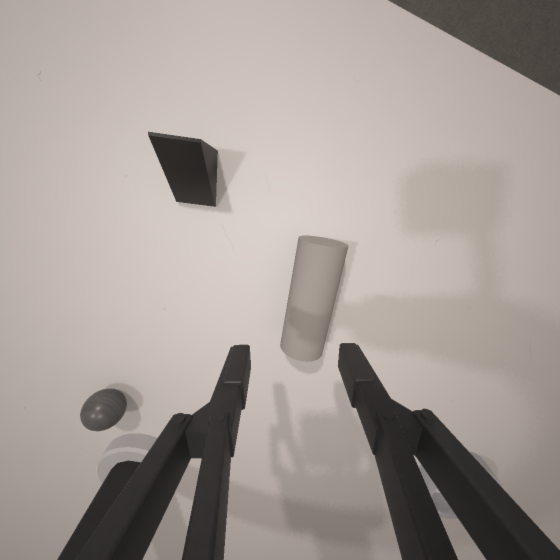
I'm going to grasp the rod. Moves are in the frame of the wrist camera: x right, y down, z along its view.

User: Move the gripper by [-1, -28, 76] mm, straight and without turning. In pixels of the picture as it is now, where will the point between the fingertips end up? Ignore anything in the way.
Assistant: [288, 298]

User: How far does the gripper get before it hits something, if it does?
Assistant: About 58 mm

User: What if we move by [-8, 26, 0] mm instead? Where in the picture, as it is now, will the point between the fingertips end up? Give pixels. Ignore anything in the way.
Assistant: [280, 400]

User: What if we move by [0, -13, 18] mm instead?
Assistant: [292, 327]

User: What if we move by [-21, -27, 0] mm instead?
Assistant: [258, 309]

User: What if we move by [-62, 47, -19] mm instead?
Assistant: [174, 460]

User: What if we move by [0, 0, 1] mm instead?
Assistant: [294, 355]

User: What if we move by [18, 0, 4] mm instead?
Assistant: [323, 354]

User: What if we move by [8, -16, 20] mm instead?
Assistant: [304, 323]
